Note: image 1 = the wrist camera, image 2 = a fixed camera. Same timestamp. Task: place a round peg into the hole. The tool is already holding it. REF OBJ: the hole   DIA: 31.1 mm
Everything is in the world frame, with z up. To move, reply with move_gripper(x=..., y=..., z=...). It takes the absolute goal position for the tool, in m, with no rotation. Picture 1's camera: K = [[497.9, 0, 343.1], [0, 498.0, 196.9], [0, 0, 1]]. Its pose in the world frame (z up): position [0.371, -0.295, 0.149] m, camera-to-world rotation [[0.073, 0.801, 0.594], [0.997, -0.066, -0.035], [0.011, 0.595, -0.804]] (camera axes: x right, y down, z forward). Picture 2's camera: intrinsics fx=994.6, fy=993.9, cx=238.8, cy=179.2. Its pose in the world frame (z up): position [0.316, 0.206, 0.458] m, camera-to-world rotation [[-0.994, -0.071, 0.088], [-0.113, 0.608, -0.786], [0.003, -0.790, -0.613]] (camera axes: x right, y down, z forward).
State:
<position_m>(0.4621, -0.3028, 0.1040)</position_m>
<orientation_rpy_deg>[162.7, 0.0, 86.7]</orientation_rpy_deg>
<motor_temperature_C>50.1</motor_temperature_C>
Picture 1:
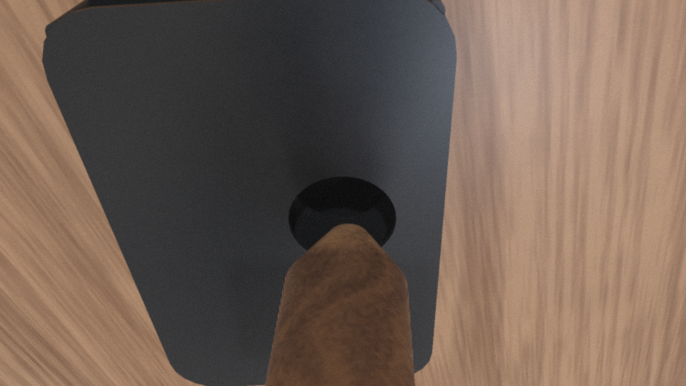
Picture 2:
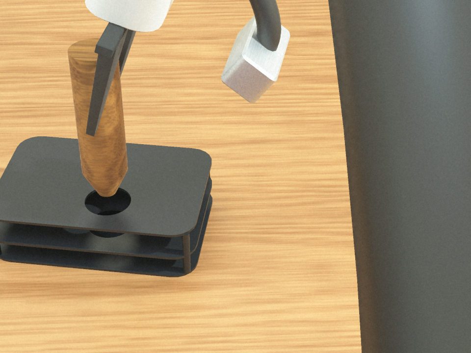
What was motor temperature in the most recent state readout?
50.1 C
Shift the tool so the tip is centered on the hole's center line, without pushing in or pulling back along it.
move_gripper(x=0.4628, y=-0.3045, z=0.1040)
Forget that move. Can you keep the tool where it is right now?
move_gripper(x=0.4621, y=-0.3028, z=0.1040)
